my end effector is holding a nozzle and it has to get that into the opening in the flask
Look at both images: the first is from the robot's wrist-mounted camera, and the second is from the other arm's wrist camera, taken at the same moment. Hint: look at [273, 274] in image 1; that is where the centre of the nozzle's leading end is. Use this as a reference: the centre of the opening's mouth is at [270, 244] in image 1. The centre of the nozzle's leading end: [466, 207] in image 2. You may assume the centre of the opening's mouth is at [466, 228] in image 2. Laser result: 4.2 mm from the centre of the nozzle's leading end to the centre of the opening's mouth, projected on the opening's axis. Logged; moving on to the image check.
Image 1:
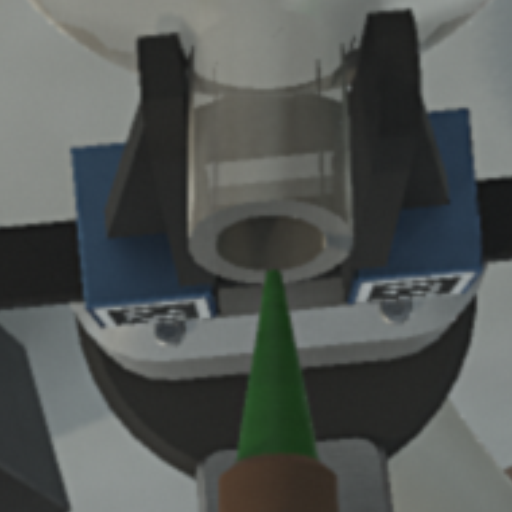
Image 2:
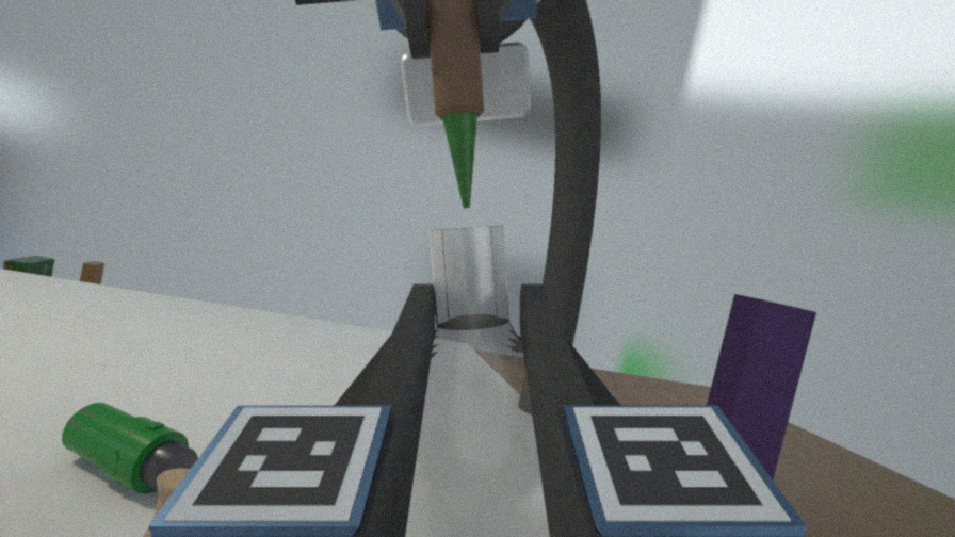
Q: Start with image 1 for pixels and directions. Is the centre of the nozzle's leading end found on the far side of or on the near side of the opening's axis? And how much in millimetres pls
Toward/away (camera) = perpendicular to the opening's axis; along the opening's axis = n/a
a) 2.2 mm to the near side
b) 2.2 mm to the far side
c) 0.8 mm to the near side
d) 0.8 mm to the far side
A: a
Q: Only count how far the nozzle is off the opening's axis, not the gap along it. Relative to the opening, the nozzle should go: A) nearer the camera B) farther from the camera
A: B
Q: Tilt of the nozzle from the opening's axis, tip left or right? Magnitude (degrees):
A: 0°
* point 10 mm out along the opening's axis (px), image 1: [272, 344]
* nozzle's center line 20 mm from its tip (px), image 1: [278, 486]
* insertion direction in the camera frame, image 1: [-0.01, -0.96, 0.28]
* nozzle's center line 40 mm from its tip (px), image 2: [452, 9]
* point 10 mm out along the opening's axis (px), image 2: [462, 178]
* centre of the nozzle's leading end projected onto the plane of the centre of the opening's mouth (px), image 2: [467, 228]
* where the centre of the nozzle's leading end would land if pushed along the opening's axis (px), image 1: [273, 231]
